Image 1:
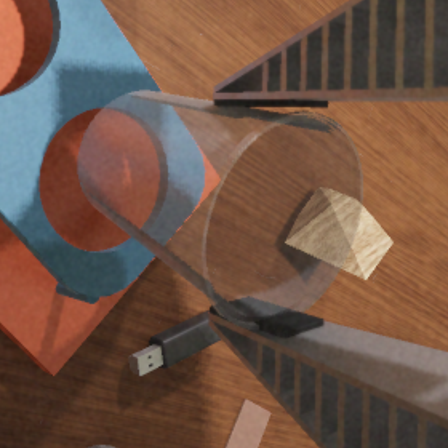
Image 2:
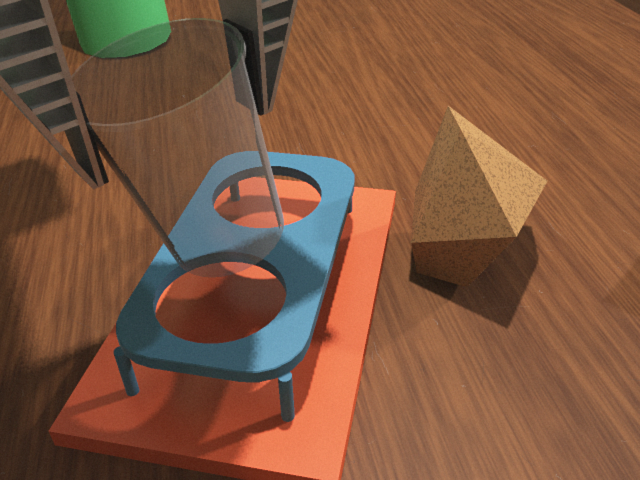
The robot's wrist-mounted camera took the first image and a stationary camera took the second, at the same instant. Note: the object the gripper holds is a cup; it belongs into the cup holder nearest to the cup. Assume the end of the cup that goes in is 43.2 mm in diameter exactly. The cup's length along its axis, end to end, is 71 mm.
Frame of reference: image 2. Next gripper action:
Swing the cup's rear end 12 deg right and 5 deg farther from the camera, pivoting on its tip. Shift the cup 6.2 mm left and 6.7 mm closer to the camera. Then push it straight in.
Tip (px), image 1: (139, 155)
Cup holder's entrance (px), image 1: (109, 179)
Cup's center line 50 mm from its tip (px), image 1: (237, 198)
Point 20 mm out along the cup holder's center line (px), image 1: (141, 181)
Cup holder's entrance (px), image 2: (220, 294)
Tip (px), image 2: (228, 232)
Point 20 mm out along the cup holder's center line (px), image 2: (214, 254)
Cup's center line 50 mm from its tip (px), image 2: (179, 125)
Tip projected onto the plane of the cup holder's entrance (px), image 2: (234, 280)
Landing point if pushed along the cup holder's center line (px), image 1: (100, 155)
